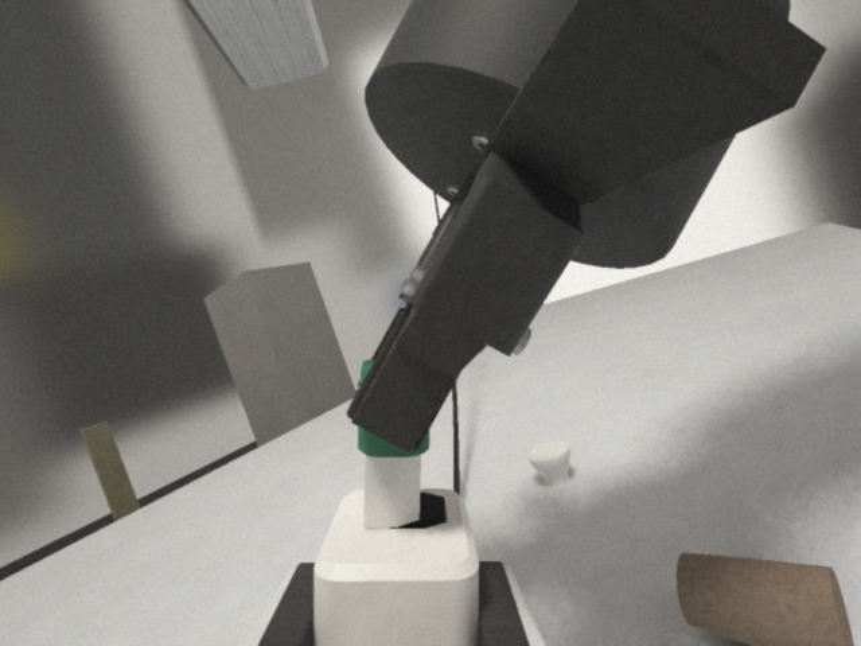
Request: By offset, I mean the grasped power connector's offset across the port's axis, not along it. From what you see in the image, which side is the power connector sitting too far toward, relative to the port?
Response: The left
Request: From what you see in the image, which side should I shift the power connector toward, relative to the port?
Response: The right
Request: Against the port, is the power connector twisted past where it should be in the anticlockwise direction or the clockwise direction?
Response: anticlockwise
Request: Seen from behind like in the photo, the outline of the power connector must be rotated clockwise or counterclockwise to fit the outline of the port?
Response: clockwise
